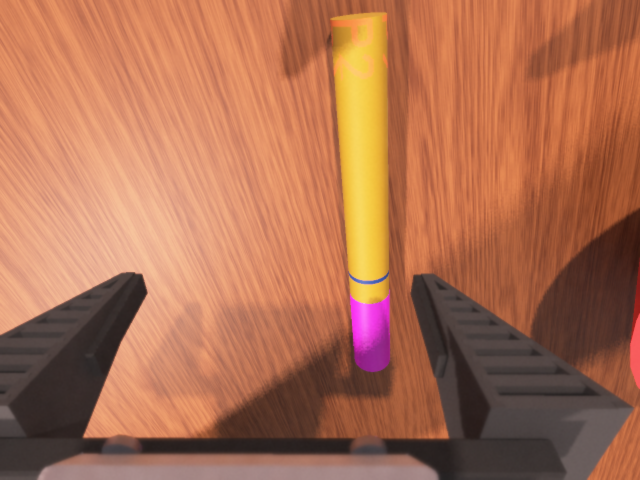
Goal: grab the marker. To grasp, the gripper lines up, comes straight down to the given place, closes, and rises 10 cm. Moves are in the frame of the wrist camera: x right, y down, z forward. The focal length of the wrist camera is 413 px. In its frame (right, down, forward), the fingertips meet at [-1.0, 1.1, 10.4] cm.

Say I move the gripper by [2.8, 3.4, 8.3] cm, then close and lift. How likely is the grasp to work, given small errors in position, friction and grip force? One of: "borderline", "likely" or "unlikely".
likely

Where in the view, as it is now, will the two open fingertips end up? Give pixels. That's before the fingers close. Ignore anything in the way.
[285, 337] and [433, 338]

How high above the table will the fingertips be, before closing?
0.6 cm

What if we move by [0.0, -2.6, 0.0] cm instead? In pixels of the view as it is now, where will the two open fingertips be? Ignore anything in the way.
[145, 180] and [411, 182]

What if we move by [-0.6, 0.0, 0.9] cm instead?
[139, 278] and [383, 280]

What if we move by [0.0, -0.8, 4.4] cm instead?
[197, 248] and [384, 248]

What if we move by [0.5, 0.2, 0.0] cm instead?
[166, 291] and [431, 292]
